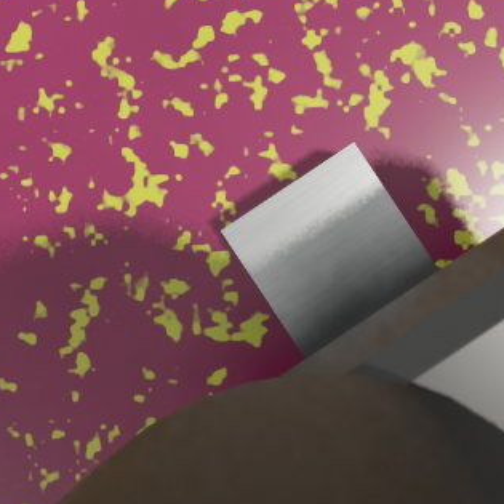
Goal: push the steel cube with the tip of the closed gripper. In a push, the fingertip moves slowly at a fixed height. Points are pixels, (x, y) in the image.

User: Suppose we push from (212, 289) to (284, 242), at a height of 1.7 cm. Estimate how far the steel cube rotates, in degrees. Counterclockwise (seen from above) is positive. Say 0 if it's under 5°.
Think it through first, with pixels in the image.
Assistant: In the image, it goes mostly right.
The center of mass is at (337, 248).
The push's line passes above the center of mass.
Pushing right, above the center of mass, turns it clockwise.
Answer: -8
